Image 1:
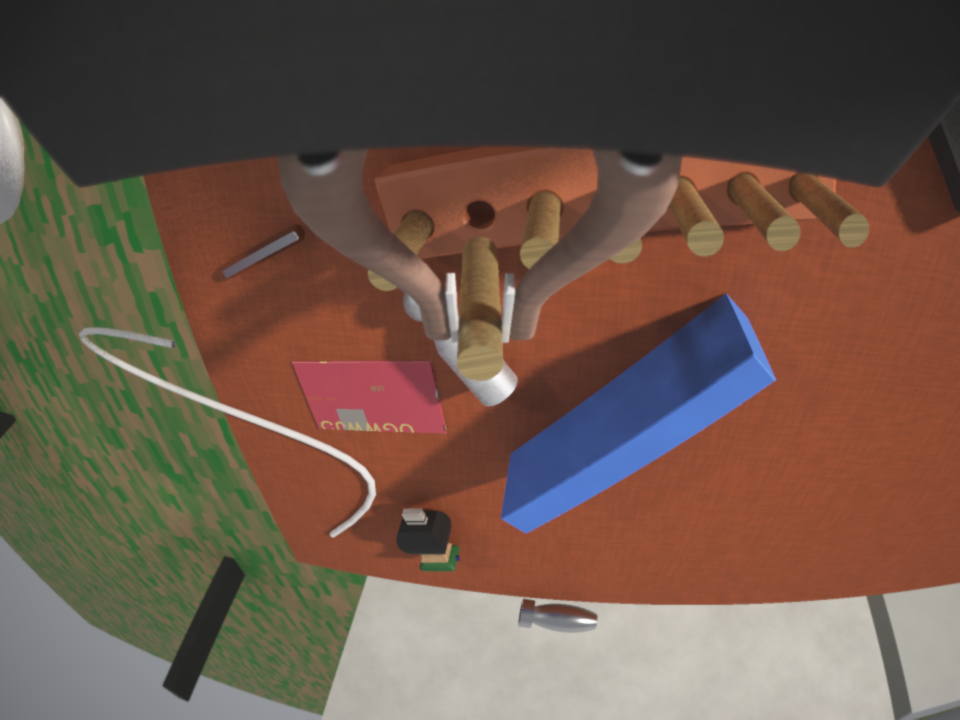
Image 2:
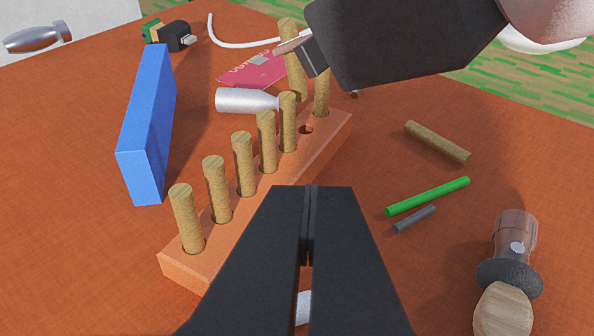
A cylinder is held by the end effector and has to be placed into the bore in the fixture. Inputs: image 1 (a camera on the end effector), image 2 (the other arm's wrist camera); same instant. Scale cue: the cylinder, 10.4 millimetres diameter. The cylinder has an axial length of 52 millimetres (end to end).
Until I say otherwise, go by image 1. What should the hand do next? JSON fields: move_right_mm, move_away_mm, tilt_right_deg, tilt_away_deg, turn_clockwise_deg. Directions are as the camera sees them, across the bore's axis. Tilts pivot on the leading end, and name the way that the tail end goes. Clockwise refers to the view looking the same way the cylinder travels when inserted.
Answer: {"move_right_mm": -4.5, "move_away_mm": 0.2, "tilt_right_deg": -9, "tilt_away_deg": 0, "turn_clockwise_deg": 0}
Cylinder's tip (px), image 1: (480, 251)
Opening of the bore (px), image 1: (479, 216)
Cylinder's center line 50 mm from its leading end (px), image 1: (480, 358)
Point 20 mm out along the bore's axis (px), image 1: (469, 238)
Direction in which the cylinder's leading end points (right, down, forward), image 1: [0.00, -0.65, 0.76]
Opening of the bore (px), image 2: (305, 128)
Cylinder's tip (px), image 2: (299, 97)
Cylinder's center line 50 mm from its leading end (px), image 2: (287, 24)
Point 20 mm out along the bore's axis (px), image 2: (305, 104)
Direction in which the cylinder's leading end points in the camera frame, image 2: [0.15, 0.69, 0.71]
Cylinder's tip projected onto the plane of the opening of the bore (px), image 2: (299, 130)
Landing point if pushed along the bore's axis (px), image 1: (491, 220)
